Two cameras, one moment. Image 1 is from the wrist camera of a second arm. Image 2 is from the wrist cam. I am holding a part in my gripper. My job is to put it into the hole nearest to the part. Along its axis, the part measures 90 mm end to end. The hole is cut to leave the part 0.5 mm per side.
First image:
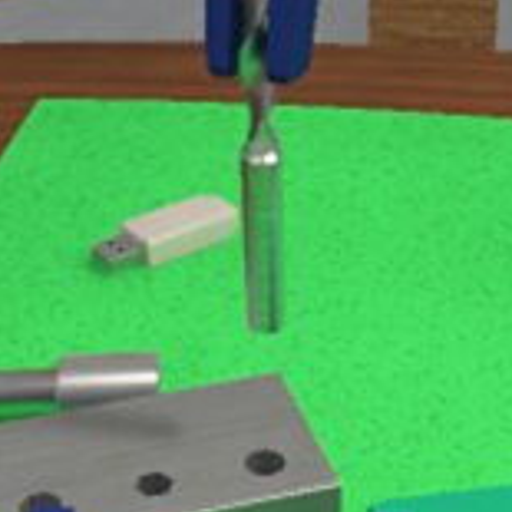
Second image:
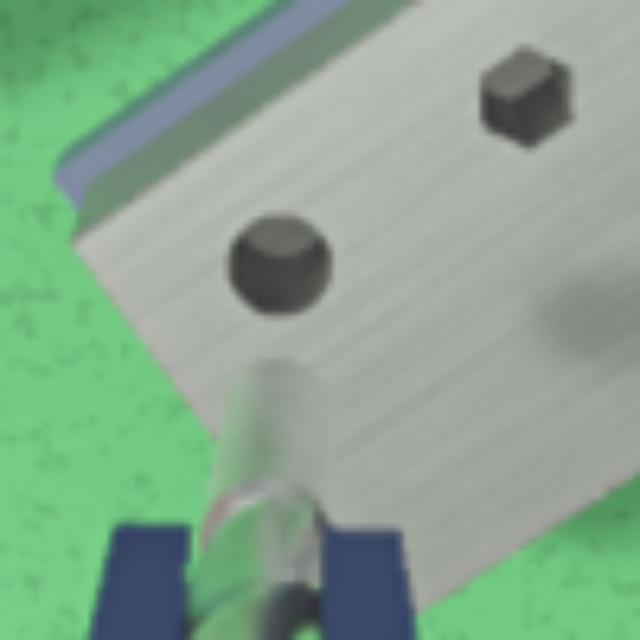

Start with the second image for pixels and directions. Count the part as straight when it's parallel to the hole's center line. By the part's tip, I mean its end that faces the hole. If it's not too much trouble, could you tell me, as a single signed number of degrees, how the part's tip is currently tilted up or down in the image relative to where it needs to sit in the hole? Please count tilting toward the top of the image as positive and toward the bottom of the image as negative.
-5°
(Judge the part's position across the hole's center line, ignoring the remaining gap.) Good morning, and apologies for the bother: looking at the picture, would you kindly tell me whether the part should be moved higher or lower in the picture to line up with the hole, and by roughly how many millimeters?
Higher, by 2.8 mm
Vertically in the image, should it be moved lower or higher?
Higher
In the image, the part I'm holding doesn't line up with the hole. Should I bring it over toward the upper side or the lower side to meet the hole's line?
upper
